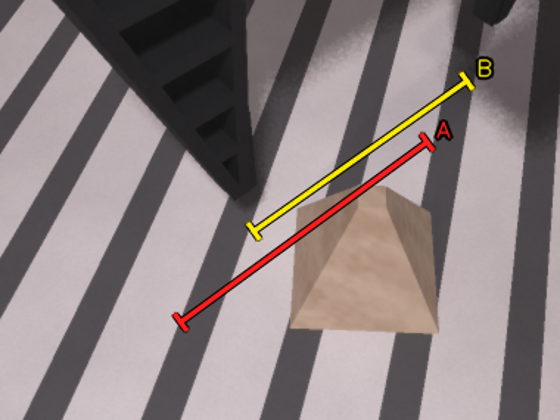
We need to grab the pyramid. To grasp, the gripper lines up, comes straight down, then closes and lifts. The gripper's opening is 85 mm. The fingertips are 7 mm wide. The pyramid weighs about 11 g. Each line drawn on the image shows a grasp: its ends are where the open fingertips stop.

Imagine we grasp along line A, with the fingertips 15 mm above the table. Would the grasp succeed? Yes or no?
No
